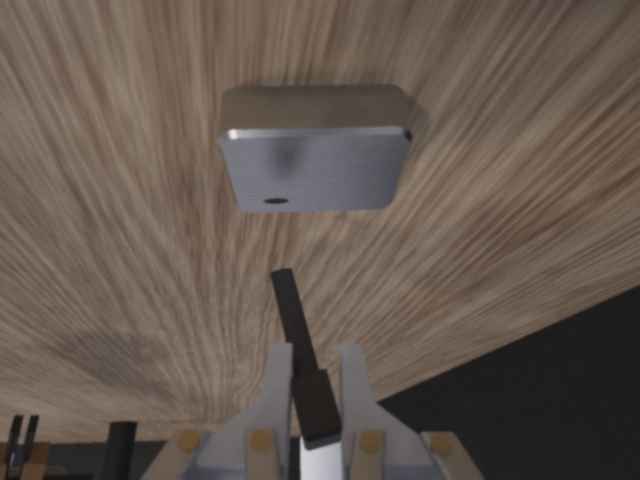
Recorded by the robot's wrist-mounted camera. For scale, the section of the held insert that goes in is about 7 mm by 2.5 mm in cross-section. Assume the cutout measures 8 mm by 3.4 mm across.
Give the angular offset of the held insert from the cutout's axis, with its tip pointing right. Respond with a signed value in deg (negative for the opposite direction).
-12
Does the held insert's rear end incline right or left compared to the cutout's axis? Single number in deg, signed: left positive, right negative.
-12
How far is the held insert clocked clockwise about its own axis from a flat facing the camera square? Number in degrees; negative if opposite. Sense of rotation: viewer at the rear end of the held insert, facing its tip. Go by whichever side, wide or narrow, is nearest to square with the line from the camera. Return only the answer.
3
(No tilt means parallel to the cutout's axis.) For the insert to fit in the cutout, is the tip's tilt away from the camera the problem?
Yes
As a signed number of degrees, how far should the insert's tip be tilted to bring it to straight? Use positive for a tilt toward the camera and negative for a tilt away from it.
+13°
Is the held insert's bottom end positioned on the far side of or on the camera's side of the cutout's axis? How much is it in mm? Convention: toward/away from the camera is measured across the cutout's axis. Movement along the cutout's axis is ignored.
11.1 mm to the far side
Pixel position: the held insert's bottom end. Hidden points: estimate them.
(280, 271)
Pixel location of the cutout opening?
(276, 201)
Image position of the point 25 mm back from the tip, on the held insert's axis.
(298, 342)
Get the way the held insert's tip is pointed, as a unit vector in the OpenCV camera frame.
[-0.26, -0.73, 0.63]
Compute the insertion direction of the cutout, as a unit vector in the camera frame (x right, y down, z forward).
[-0.04, -0.88, 0.48]
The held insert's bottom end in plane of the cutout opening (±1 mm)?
No
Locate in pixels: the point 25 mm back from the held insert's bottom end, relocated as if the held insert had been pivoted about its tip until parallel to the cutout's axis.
(280, 351)
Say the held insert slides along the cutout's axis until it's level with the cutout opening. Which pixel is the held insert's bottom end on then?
(281, 218)
